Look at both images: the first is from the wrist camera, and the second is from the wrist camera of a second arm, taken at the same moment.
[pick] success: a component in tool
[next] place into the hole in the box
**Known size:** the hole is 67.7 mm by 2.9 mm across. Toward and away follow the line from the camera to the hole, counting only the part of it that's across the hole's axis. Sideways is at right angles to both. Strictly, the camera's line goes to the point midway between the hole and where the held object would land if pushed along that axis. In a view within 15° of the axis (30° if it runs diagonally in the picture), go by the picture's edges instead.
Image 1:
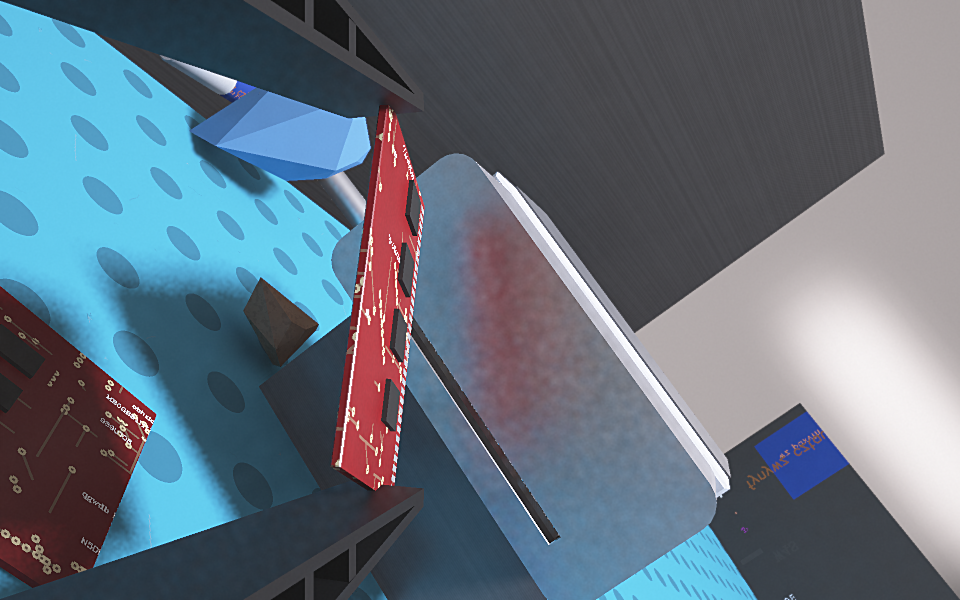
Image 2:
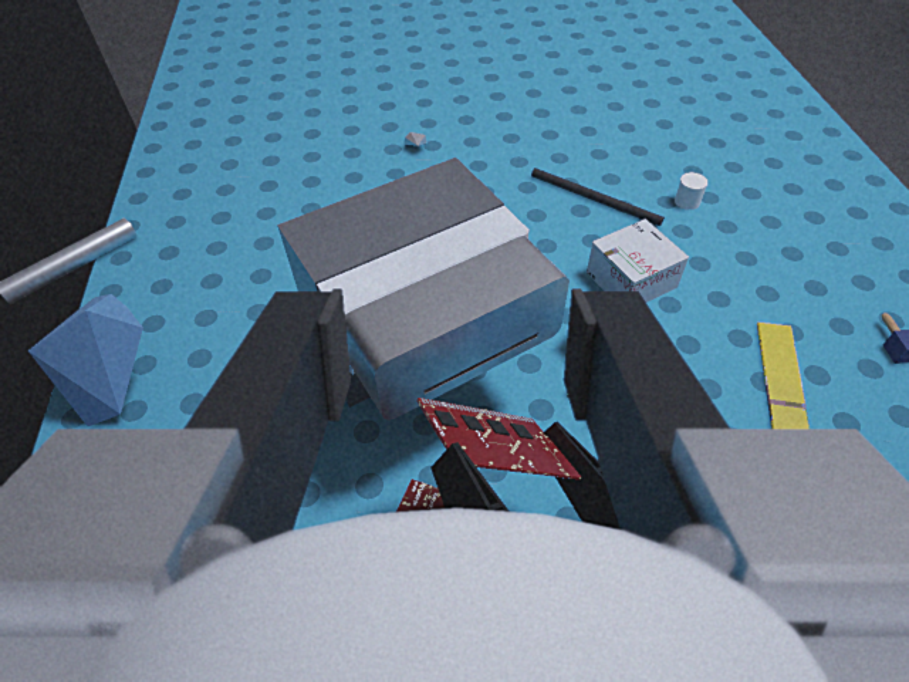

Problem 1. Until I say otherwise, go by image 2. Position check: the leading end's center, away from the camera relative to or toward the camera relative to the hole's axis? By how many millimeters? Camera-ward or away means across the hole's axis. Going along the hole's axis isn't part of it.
9.6 mm toward

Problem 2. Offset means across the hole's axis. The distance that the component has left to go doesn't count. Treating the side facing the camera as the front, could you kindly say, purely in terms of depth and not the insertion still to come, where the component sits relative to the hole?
In front of it

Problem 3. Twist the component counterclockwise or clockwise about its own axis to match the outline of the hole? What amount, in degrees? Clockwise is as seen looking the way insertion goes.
37° counterclockwise

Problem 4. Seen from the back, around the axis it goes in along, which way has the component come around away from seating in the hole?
Clockwise

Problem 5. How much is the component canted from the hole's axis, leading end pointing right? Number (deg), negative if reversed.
0

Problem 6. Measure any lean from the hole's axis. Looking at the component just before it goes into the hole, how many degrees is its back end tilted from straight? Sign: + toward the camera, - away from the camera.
+19°

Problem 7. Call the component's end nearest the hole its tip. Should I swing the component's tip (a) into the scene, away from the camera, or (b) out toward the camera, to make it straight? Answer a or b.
b

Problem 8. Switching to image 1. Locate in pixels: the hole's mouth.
[472, 417]

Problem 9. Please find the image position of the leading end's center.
[406, 344]

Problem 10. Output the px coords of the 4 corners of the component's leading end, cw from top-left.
[417, 211], [424, 211], [393, 496], [385, 495]

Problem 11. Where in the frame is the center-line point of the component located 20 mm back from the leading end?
[389, 313]

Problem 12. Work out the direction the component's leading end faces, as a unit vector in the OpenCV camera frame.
[0.08, 0.35, 0.93]

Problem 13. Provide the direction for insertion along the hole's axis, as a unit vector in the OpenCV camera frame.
[0.27, 0.08, 0.96]

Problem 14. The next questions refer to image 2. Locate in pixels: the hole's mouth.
[483, 362]

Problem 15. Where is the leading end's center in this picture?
[477, 409]

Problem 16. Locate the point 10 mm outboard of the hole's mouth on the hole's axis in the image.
[494, 376]

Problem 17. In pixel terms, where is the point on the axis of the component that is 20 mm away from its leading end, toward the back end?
[496, 435]

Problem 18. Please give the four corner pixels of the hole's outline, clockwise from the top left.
[424, 390], [538, 332], [537, 336], [424, 393]

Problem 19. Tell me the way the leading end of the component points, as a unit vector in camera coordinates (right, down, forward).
[-0.39, -0.48, 0.79]

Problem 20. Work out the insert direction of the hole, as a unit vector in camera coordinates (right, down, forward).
[-0.52, -0.66, 0.54]

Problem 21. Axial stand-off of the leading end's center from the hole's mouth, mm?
23.8 mm

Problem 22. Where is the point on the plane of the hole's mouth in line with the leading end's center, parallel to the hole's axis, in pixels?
[451, 374]

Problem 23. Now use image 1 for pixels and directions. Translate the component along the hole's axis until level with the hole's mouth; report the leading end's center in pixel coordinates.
[440, 347]

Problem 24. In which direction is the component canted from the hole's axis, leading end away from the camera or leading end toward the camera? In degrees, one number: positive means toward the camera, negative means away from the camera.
-12

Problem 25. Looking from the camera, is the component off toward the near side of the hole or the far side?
Far side

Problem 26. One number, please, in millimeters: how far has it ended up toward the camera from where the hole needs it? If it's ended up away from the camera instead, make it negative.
-7.0 mm
